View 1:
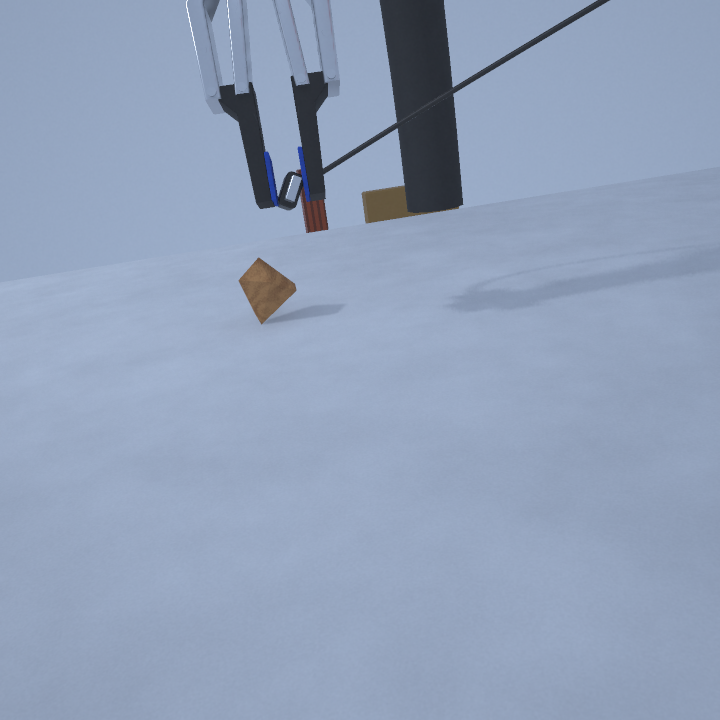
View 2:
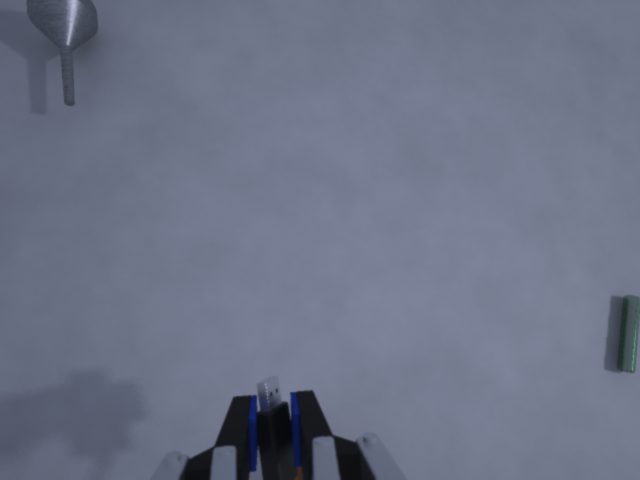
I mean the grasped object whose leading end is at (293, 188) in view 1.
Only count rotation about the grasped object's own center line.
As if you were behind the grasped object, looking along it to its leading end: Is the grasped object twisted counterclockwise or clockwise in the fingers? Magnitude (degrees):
28° counterclockwise
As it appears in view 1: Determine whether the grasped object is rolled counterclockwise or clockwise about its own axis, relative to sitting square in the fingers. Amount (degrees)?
28° clockwise
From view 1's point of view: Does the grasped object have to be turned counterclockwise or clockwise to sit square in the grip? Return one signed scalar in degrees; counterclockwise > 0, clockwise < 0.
28
